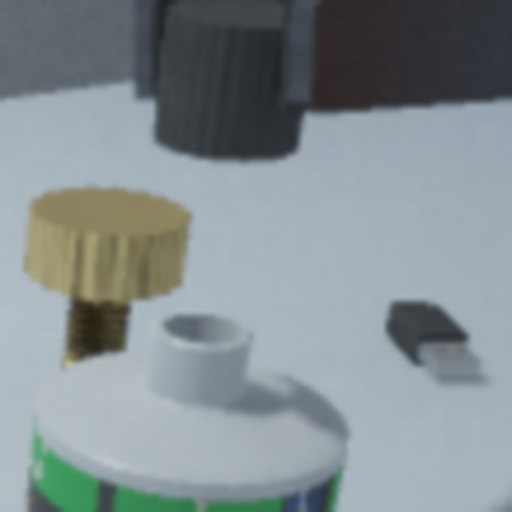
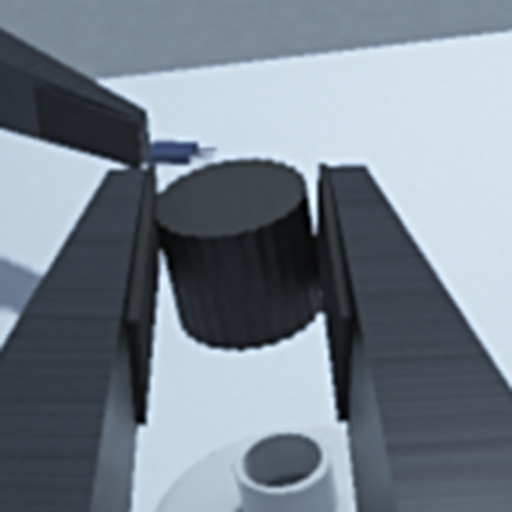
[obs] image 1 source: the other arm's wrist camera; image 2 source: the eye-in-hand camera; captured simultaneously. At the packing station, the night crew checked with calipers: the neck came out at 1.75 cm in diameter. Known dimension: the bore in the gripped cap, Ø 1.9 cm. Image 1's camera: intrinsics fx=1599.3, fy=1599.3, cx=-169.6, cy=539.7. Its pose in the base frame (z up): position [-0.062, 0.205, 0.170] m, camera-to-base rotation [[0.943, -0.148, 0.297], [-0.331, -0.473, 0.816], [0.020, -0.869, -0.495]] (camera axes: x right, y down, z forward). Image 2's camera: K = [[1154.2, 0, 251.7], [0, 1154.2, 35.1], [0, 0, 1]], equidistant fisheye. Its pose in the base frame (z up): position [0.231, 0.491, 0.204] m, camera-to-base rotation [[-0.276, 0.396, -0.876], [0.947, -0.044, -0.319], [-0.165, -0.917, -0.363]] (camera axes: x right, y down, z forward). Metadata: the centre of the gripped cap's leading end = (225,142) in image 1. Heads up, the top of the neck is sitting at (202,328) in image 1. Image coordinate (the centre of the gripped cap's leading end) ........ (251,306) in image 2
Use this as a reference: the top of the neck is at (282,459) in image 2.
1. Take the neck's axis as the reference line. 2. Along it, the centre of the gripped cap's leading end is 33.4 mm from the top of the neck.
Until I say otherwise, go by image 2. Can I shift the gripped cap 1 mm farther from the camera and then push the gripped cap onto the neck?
Not yet. That move goes the wrong way. Move the gripped cap 1 mm closer to the camera. Then guide it straight on.
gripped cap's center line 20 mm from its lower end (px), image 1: (242,18)
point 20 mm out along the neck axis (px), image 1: (218,219)
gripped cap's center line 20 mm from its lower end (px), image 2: (230,200)
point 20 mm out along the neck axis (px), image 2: (263,373)
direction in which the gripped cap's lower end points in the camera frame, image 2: [0.16, 0.92, 0.36]
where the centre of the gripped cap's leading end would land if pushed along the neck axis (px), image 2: (282,456)
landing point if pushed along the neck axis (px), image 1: (198,329)

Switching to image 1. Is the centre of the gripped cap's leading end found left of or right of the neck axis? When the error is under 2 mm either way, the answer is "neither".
neither
